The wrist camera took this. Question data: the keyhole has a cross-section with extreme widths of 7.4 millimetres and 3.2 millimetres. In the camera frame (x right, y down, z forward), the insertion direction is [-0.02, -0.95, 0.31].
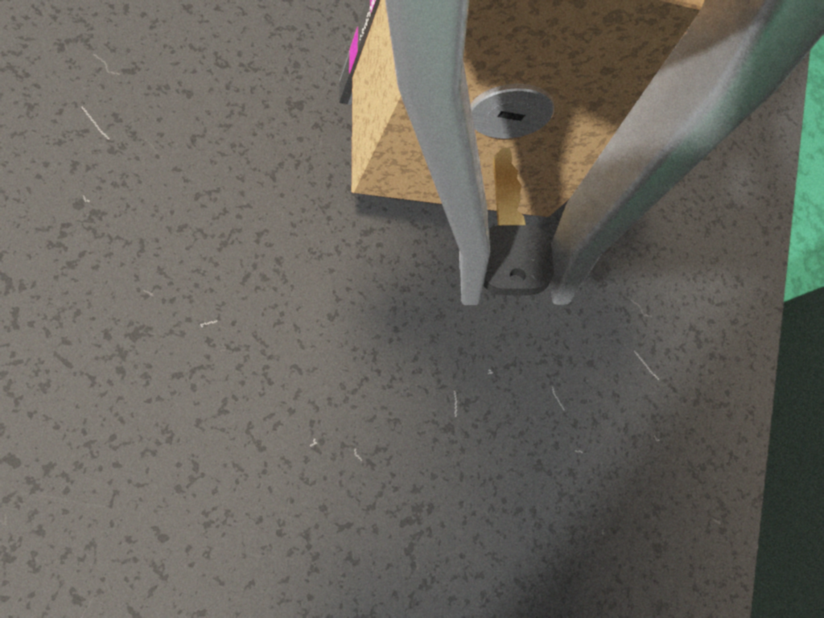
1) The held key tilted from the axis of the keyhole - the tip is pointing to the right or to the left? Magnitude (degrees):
left, 1°

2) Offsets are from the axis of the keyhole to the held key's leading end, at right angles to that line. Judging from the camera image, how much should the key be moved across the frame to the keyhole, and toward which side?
2.2 mm toward the right

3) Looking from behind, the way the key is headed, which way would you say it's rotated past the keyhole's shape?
Counterclockwise.

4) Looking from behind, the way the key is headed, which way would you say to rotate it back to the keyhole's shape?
Clockwise.

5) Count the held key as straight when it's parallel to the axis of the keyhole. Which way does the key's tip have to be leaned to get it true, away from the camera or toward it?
Toward

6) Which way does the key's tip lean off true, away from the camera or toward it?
Away

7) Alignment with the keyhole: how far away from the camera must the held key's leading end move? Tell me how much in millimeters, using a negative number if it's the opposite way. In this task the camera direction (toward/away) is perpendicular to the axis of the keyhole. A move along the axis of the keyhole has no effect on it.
-1.4

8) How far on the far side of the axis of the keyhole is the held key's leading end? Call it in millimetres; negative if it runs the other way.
1.4

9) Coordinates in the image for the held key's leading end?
[505, 150]

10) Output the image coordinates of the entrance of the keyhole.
[511, 115]

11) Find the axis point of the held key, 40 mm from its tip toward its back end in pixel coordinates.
[516, 280]

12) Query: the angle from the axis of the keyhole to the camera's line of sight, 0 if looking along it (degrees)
57°

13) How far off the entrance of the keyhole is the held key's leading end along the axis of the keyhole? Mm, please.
9.8 mm

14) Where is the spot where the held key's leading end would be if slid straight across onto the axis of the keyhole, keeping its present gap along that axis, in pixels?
[513, 147]

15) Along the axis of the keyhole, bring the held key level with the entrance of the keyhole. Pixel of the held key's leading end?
[503, 119]
